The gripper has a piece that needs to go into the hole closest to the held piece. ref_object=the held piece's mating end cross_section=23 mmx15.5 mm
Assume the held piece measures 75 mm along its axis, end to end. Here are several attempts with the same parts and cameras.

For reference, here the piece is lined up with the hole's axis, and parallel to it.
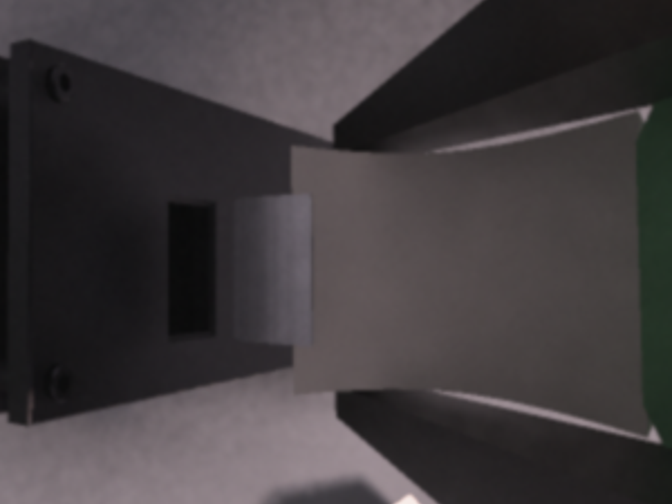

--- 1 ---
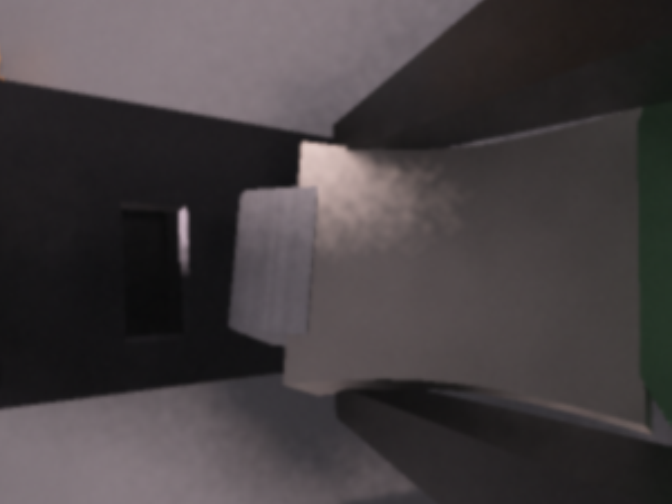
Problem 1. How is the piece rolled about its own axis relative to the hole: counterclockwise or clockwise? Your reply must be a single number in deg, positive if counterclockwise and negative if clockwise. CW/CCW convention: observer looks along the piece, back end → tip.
-13

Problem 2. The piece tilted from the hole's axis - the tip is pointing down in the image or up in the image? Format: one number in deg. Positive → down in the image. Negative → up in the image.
-3

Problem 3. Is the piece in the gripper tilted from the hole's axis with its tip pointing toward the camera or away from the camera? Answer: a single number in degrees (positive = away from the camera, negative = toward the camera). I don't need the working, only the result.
-11

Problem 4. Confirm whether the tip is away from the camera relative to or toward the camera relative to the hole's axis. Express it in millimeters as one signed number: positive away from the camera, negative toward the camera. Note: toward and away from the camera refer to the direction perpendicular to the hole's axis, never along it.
2.9

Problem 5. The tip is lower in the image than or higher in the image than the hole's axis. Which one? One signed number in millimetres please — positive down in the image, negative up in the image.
0.2

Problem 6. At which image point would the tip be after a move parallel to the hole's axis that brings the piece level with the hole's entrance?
x=167, y=272

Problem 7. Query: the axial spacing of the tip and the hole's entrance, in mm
18.3 mm

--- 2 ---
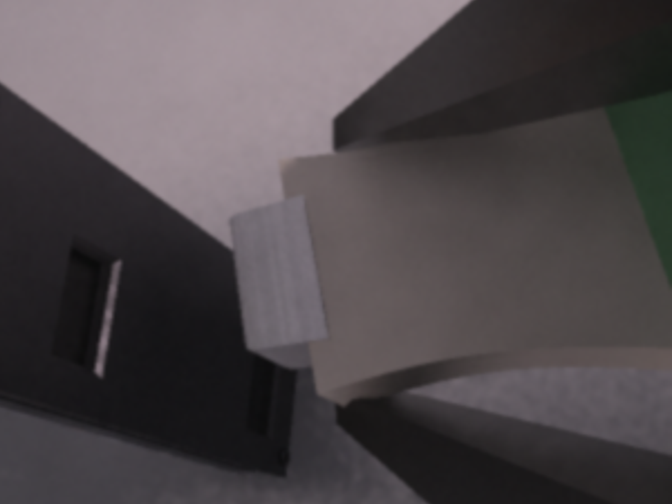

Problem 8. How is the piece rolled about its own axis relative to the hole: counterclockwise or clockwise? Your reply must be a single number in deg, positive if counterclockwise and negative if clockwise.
1

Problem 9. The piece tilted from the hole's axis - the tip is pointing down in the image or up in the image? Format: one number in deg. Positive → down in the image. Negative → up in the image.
14

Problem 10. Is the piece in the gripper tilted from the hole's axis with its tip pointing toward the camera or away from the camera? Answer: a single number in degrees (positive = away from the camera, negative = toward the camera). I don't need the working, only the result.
-3

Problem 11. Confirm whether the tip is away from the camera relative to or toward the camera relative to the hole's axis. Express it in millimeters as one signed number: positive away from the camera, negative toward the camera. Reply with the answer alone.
-3.2

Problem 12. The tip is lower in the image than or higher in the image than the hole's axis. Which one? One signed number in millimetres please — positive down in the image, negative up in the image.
-3.7

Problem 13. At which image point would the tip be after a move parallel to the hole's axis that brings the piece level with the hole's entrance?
x=78, y=288

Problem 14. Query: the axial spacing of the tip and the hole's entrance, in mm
36.0 mm

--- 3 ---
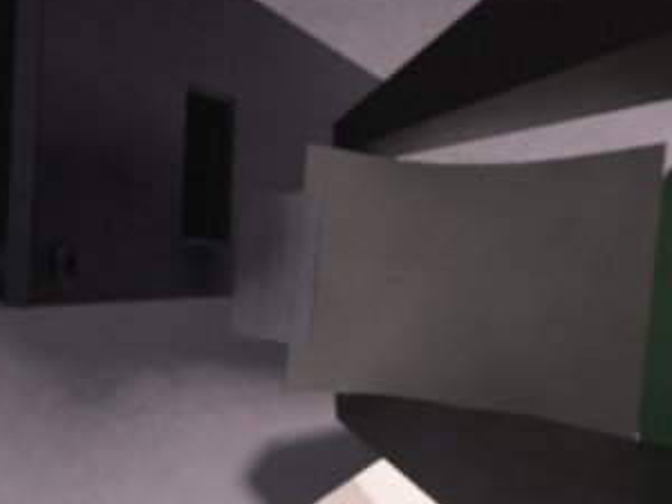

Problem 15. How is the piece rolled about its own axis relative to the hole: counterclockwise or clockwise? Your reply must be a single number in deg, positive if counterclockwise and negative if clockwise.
0

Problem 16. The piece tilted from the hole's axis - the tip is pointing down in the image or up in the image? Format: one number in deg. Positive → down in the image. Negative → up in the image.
-3

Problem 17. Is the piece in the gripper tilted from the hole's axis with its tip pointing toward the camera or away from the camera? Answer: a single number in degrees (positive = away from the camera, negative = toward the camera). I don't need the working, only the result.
-1

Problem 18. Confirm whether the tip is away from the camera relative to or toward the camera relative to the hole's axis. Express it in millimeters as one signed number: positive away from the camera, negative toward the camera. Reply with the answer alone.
8.8

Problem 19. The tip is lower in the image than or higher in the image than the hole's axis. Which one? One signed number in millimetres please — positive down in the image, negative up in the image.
15.8

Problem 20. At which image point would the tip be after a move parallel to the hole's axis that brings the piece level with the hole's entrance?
x=231, y=261

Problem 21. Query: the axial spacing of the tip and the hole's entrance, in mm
3.9 mm

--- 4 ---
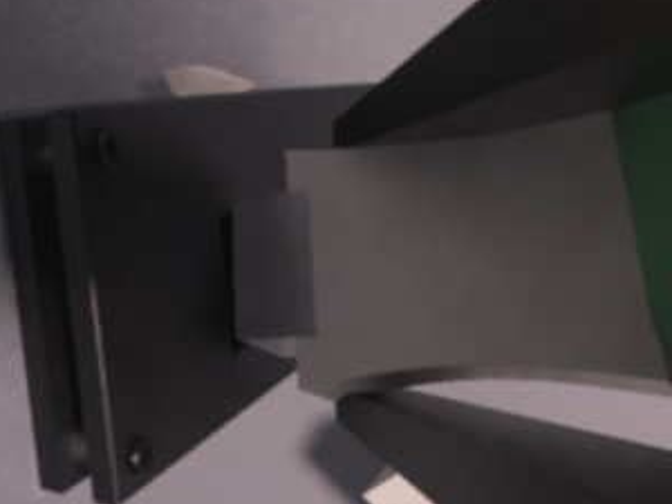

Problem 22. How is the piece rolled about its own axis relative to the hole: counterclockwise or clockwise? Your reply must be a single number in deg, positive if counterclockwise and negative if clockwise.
-26

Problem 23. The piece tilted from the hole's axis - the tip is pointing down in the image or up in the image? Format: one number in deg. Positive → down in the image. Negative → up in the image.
8

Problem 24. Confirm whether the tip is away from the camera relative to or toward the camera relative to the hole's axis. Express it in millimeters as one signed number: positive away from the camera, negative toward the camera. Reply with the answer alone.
-2.0

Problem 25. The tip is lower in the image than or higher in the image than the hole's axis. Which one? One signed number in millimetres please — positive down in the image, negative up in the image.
0.4

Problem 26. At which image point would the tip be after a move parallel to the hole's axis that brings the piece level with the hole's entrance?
x=243, y=281

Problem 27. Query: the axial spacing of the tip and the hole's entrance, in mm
1.9 mm

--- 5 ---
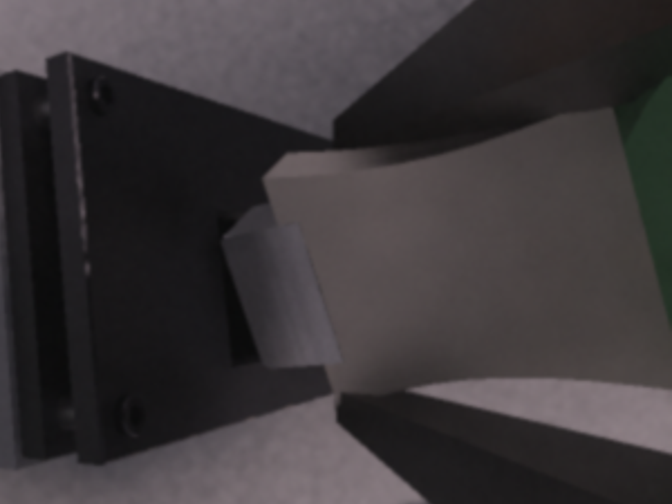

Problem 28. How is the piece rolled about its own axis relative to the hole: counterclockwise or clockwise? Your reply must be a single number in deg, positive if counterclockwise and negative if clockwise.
23

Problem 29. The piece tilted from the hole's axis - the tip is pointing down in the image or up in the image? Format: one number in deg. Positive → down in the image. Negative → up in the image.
4

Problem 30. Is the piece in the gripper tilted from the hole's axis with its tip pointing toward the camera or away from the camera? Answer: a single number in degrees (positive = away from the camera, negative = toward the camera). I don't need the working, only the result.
-3

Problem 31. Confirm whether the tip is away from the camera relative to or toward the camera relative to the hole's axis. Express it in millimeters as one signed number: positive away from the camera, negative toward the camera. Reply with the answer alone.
0.0

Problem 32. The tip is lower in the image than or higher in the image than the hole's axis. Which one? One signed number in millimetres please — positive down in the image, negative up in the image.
-0.1

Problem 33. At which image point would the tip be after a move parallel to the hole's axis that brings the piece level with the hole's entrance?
x=248, y=286

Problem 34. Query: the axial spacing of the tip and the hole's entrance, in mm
1.2 mm

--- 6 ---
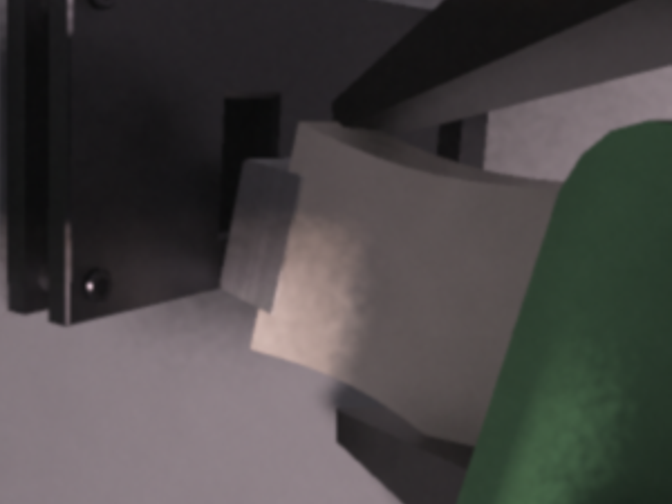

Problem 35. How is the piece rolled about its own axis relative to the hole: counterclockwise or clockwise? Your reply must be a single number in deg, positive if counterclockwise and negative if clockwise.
0

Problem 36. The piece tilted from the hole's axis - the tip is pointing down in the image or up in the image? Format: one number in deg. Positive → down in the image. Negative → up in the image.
-12

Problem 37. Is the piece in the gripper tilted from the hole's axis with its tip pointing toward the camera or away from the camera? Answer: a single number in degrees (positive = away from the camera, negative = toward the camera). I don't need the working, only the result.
12

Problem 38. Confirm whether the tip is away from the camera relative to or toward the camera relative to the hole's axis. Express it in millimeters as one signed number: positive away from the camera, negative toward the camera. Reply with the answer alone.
-0.3

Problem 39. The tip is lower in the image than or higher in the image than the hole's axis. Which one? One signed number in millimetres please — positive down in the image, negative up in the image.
9.8

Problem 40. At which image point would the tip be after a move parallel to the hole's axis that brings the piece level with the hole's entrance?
x=244, y=219

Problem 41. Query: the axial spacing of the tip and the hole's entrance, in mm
3.8 mm

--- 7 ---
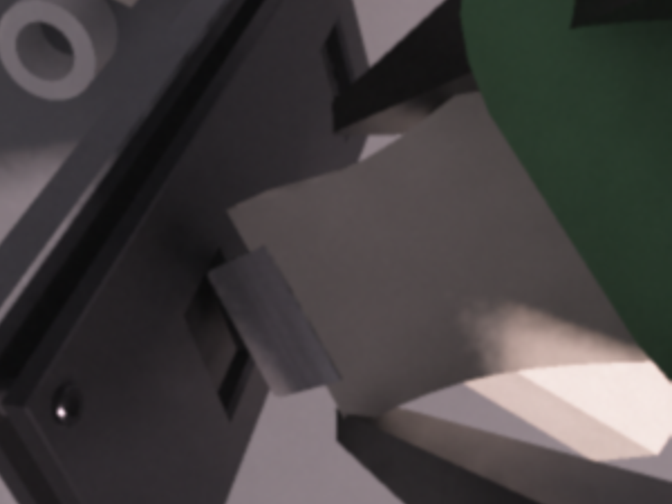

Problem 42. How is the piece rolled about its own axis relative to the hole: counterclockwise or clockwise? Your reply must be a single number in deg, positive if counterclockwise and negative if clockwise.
-25

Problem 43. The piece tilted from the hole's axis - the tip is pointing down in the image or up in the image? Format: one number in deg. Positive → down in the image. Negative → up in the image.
19

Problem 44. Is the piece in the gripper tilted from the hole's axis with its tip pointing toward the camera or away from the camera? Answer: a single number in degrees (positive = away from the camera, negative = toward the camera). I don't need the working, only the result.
15

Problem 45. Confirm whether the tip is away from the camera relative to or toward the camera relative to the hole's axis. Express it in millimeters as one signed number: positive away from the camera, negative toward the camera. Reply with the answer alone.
2.7

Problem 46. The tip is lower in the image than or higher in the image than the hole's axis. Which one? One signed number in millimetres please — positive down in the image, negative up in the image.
-2.9

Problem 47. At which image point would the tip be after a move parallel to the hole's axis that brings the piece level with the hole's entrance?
x=231, y=318

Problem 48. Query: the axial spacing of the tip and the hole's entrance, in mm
5.4 mm
